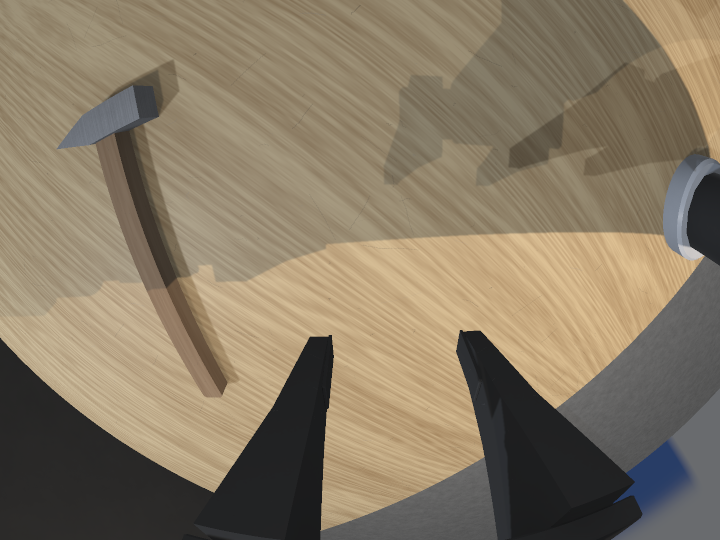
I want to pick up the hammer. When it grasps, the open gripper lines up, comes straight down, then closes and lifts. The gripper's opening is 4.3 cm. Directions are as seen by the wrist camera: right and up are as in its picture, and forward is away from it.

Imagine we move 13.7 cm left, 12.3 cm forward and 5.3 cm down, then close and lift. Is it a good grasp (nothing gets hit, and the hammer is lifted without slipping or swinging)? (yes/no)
no

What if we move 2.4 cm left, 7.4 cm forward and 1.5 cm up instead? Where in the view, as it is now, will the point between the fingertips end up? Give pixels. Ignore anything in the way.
(339, 287)

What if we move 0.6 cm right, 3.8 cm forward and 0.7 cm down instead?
(399, 340)

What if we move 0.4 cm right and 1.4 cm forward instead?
(402, 335)

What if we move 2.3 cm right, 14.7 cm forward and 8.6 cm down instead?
(402, 403)
